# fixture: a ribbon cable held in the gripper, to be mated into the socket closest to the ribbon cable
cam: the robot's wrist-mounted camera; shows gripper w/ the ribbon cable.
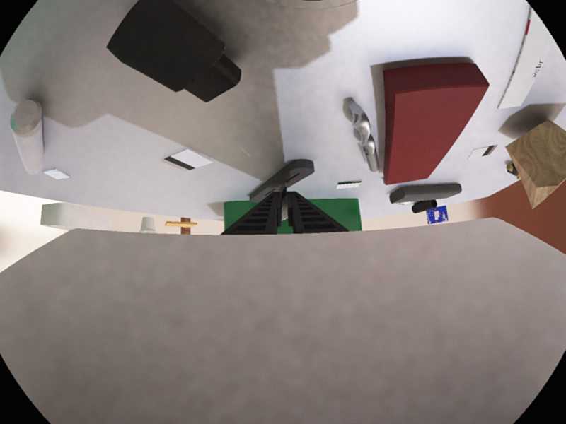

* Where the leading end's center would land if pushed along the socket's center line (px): (282, 182)
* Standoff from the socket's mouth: 3 mm

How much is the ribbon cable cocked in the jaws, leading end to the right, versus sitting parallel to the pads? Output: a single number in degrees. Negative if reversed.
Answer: -3

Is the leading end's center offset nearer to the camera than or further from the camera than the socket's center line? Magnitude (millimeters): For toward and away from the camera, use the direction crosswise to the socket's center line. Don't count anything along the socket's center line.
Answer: Unclear from this view: somewhere between 2 mm further and 12 mm further. A closer look or another angle would help.
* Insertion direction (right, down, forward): [-0.06, -0.98, 0.19]

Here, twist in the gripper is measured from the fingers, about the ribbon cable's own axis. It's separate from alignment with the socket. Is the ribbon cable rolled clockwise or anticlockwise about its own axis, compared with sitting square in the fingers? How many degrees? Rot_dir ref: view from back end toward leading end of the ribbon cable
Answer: Clockwise, 13 deg
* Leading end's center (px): (282, 185)
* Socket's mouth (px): (290, 179)

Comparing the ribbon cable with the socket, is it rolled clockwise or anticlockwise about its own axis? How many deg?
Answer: Anticlockwise, 15 deg

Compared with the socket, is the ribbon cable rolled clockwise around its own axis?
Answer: No
